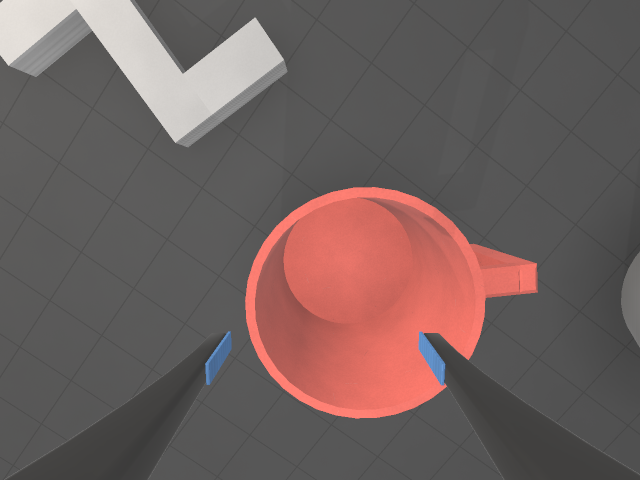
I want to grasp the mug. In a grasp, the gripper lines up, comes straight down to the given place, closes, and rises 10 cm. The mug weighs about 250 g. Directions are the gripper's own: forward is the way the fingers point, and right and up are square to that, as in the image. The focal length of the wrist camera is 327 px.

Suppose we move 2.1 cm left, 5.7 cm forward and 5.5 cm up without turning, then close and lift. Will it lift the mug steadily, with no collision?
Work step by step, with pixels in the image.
Open fingertips: [217, 184] and [346, 184]
Their height above the table: 4.1 cm
Way in: a finger hits the mug at [372, 187].
Answer: No.
